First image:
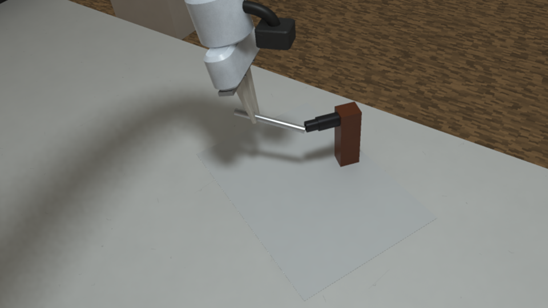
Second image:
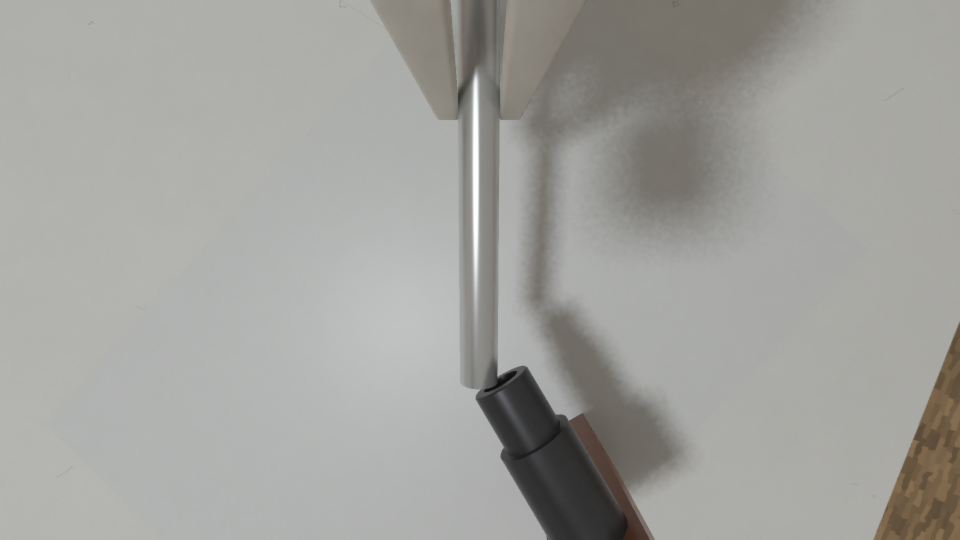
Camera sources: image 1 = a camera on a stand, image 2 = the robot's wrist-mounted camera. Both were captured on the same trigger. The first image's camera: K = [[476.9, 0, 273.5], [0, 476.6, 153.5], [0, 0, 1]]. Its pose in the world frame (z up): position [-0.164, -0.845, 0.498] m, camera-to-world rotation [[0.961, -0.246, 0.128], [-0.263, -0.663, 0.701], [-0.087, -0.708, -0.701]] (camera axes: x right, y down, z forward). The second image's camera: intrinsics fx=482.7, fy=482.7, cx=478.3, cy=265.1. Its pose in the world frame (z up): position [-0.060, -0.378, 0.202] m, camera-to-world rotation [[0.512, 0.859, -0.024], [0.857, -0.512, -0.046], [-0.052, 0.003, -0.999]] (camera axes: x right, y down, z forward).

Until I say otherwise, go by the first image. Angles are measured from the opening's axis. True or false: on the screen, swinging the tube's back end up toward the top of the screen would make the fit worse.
True
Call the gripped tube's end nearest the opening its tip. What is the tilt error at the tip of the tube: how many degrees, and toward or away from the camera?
17° toward the camera
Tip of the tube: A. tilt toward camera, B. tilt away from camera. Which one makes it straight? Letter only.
B
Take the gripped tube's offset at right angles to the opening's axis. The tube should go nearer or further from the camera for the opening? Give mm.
Further, 3.2 mm.
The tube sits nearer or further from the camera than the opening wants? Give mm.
Nearer, 3.2 mm.
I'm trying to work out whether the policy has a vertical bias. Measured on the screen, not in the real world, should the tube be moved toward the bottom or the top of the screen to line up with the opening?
Top
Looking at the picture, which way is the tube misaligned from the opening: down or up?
Down
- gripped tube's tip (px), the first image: (304, 130)
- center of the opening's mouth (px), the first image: (305, 127)
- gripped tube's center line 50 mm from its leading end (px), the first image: (268, 120)
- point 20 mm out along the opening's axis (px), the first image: (291, 130)
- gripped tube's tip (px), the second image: (478, 381)
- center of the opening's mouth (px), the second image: (500, 381)
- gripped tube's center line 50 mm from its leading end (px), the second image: (478, 180)
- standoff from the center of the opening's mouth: 2.7 mm
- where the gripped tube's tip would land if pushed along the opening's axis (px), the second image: (484, 390)
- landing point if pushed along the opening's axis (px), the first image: (306, 129)
